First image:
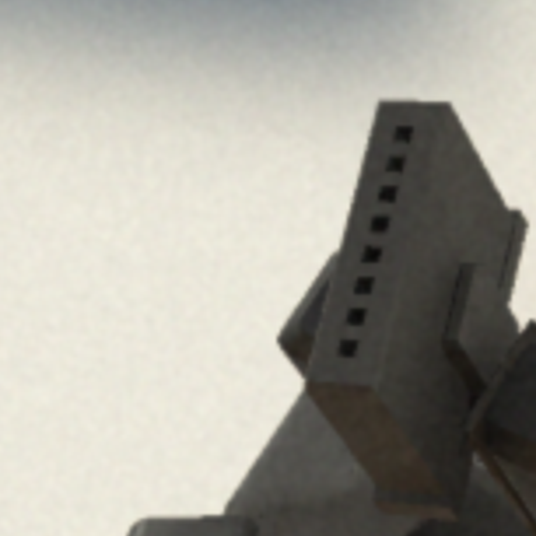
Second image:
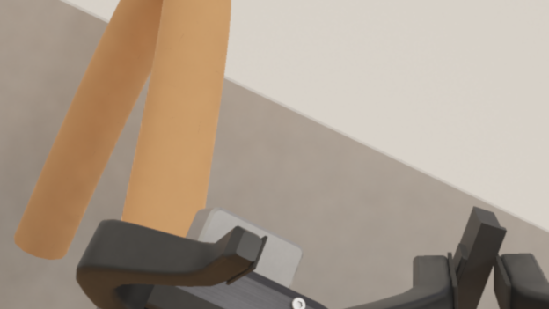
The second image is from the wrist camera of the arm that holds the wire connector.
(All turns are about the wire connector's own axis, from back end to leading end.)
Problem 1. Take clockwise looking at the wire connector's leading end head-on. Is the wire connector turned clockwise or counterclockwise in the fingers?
Counterclockwise
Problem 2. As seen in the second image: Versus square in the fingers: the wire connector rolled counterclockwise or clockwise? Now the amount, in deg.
Clockwise, 21 degrees
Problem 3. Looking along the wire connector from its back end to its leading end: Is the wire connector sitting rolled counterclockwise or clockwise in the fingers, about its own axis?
Clockwise
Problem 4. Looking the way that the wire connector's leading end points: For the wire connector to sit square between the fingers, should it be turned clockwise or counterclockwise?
Counterclockwise
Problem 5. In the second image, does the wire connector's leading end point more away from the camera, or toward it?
Away
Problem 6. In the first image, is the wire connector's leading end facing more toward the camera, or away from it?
Toward
